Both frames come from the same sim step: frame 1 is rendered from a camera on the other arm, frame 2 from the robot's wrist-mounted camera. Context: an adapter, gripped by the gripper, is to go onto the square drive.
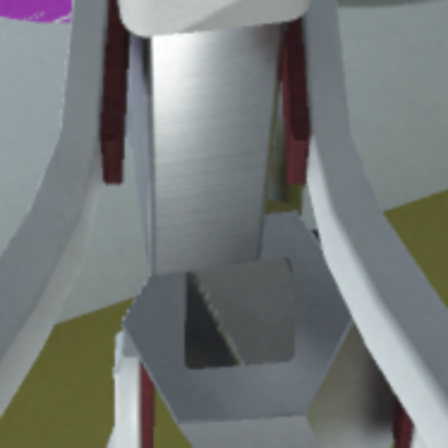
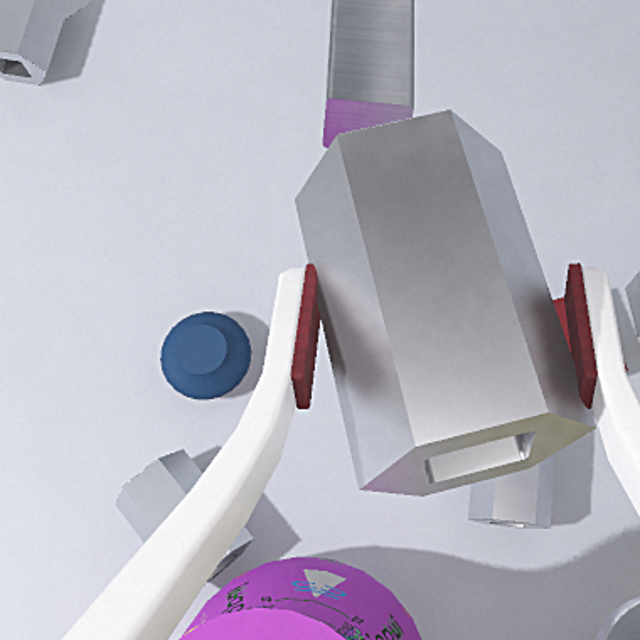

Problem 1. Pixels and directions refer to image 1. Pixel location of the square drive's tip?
(197, 218)
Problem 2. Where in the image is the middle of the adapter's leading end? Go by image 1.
(239, 312)
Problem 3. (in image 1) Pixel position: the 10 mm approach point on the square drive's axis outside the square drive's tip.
(195, 258)
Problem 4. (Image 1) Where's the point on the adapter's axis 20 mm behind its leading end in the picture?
(271, 375)
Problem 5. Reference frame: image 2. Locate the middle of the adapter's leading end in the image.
(398, 173)
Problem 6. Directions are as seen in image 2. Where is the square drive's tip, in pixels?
(366, 127)
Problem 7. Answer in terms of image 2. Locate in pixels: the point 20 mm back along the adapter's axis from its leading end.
(435, 302)
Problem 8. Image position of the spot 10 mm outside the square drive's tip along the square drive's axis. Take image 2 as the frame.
(364, 184)
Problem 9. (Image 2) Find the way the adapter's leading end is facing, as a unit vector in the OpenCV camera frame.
[-0.25, -0.87, 0.42]
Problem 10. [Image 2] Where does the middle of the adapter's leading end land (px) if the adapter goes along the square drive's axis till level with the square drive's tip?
(399, 103)
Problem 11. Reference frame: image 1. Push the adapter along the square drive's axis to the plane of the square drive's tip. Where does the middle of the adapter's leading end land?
(243, 266)
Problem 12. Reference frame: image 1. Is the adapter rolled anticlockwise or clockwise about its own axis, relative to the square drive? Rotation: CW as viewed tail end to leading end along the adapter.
anticlockwise
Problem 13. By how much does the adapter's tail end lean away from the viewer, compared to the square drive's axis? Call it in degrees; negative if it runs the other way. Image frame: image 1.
2
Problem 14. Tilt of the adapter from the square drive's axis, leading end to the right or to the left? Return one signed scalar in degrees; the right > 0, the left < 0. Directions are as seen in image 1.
-14
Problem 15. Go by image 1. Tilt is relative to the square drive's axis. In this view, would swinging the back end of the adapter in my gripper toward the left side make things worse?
No
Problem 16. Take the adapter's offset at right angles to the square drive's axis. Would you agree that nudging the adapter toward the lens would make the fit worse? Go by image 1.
Yes
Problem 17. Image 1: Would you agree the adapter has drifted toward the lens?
Yes
